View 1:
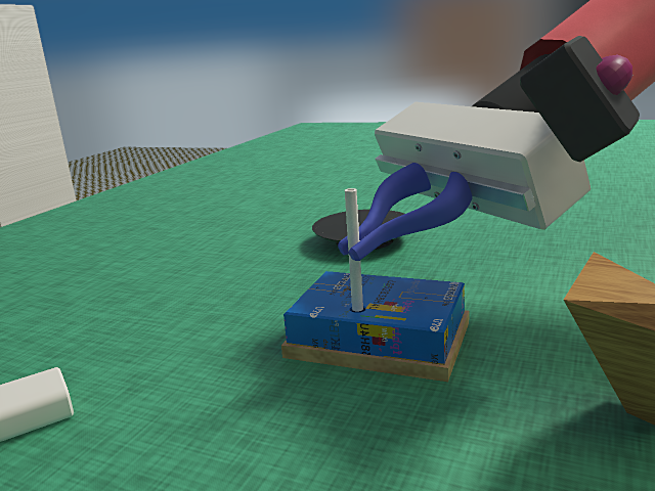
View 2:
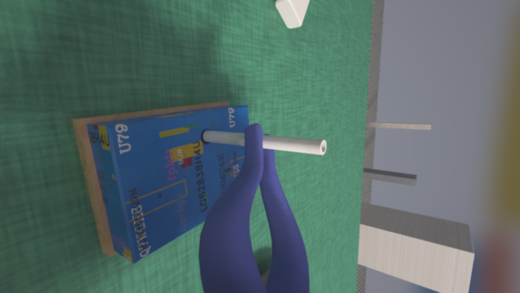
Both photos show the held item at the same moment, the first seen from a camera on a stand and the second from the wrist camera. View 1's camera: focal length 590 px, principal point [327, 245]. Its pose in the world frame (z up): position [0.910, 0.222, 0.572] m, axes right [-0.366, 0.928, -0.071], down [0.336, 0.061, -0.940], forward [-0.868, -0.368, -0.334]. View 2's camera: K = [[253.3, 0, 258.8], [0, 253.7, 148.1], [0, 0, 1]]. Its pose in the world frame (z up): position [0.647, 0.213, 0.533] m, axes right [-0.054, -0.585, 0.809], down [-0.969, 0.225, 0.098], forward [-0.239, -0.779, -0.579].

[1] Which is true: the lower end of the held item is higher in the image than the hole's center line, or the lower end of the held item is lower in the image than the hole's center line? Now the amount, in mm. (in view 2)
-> 0 mm
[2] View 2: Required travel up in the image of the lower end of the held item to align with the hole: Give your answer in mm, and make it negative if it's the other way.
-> 0
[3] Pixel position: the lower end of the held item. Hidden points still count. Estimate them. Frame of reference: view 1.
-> [357, 308]
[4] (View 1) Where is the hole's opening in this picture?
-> [358, 308]
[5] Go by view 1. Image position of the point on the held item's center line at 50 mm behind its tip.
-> [352, 226]
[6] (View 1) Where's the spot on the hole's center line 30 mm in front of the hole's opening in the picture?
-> [355, 260]
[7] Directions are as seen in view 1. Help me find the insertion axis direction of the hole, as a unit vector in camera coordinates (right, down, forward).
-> [0.07, 0.94, 0.33]
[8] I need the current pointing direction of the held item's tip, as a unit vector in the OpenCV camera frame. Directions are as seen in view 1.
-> [0.07, 0.94, 0.34]
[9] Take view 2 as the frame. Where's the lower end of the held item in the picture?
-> [207, 136]
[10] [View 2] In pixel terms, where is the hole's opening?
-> [207, 136]
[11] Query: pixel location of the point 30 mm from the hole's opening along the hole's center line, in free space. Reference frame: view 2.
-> [247, 140]
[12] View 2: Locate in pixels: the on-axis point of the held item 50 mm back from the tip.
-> [281, 143]
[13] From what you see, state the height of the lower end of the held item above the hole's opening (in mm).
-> 0 mm
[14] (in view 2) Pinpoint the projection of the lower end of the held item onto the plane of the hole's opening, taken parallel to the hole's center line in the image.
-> [207, 136]
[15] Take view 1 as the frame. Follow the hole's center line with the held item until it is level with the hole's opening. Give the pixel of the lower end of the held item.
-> [357, 309]
